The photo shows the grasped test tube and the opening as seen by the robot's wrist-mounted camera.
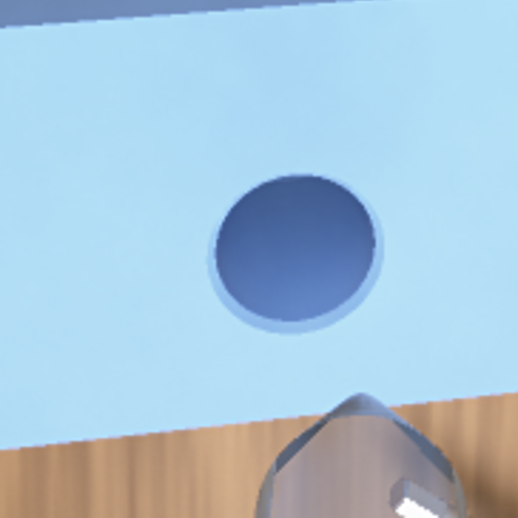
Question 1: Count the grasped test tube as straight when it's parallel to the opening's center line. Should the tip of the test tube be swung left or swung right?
It should be swung left.
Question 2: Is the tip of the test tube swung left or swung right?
It's swung right.
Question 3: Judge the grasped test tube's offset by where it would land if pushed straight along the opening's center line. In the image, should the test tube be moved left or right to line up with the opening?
Left
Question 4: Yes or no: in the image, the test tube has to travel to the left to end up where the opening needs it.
Yes
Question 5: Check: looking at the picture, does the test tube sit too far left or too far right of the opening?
Too far right
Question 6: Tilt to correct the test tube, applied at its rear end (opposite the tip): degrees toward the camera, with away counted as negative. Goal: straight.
-10.7°
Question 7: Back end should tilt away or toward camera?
away
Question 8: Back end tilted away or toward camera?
toward
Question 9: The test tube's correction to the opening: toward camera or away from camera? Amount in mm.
Away from camera, 1.6 mm.
